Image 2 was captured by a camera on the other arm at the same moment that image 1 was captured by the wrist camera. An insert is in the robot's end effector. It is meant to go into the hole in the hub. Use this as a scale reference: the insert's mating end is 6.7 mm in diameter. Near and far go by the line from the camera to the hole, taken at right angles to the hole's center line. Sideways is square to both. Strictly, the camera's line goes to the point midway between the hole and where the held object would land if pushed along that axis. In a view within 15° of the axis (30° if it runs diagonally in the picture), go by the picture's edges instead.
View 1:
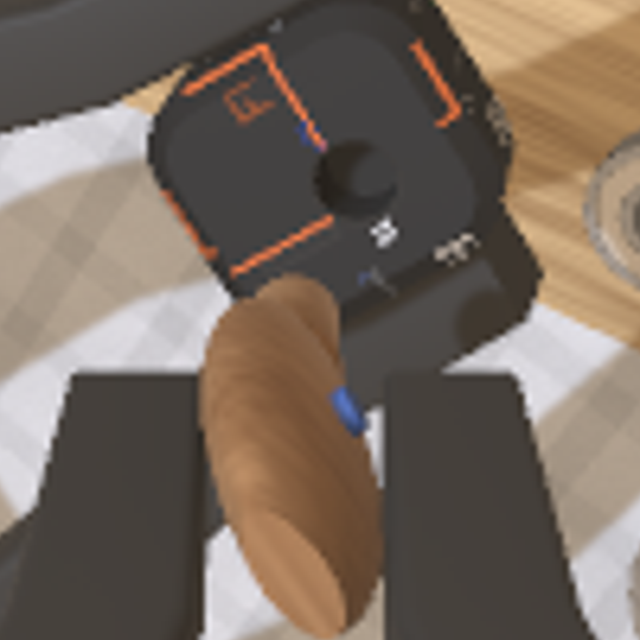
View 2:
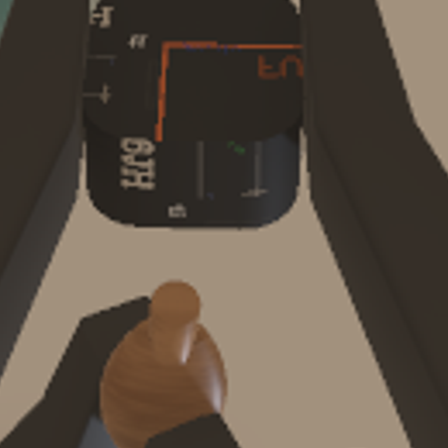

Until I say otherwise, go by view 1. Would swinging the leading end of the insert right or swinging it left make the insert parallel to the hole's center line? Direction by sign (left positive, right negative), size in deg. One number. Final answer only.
-8
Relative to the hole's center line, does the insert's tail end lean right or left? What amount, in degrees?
8° right
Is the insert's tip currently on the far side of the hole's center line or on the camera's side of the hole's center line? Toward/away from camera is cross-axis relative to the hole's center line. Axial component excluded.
Far side
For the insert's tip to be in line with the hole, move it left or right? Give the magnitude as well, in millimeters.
0.5 mm right
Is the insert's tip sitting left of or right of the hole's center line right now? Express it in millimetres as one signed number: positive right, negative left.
-0.5
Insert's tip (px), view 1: [293, 316]
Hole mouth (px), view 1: [355, 182]
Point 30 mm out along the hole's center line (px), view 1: [304, 305]
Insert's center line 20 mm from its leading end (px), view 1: [293, 426]
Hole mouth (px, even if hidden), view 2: [180, 138]
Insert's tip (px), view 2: [176, 302]
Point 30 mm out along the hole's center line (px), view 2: [181, 297]
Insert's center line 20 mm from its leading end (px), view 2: [165, 379]
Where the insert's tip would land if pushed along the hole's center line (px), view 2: [175, 147]
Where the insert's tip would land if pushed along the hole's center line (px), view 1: [343, 197]
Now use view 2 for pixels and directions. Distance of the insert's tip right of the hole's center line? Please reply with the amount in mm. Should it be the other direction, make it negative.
-0.7
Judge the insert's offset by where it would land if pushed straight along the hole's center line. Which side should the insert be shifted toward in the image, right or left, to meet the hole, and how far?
Right, 0.7 mm
